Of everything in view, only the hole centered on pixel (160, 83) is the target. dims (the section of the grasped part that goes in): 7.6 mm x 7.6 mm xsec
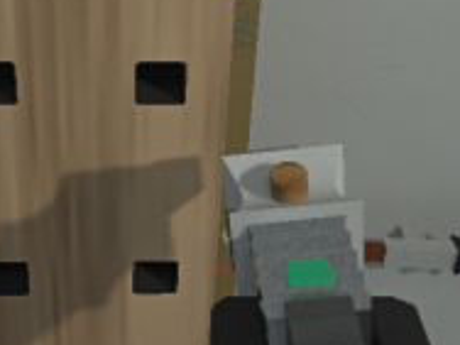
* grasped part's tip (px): [276, 167]
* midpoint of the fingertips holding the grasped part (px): [308, 310]
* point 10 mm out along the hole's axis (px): [162, 122]
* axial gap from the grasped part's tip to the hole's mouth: 12.6 mm
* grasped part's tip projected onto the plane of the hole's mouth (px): [263, 116]
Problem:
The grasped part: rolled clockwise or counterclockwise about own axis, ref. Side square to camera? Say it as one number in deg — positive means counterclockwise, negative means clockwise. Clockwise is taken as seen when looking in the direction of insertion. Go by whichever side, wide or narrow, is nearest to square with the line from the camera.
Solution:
-7
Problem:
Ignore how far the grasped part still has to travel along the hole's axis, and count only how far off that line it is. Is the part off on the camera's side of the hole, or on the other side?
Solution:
the other side
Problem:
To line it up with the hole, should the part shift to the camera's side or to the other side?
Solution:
the camera's side
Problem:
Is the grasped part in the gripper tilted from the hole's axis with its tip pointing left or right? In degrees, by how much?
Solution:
right, 1°
